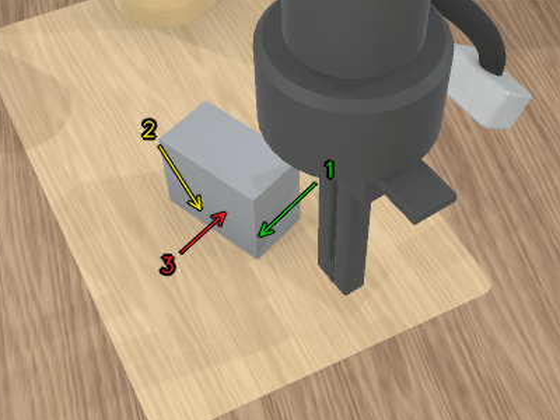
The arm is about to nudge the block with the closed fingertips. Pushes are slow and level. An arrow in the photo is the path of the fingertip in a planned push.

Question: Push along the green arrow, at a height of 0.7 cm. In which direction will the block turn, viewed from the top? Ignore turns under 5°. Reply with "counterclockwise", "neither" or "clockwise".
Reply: clockwise
